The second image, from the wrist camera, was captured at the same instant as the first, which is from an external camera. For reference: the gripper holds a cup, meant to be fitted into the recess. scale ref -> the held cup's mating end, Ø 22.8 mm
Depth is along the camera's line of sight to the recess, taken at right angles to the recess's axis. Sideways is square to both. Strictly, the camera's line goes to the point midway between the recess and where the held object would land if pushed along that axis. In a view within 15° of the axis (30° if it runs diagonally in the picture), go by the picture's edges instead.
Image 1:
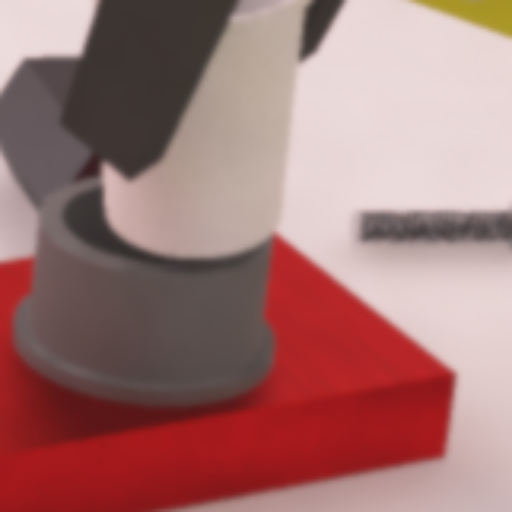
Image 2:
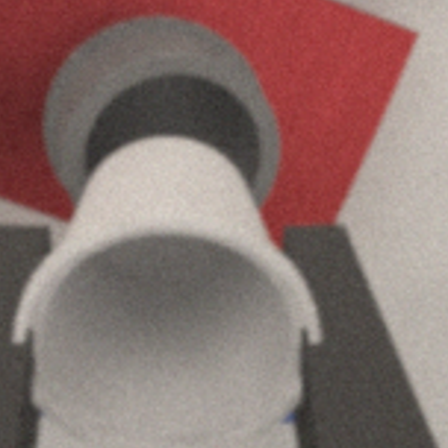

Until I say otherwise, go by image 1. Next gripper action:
Swing the cup's rear end 4.5° right and 7.9° farther from the camera, pivoting on its tip. Move the cup 4.6 mm left and 5.1 mm farther from the camera. Then guide it straight in.
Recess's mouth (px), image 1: (156, 222)
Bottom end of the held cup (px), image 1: (194, 210)
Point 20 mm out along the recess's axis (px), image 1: (172, 82)
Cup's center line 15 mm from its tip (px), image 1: (196, 110)
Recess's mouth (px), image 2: (173, 158)
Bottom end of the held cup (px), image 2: (166, 214)
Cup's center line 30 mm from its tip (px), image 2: (166, 319)
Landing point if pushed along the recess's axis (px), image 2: (161, 202)
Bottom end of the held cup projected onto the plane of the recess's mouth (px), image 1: (190, 243)
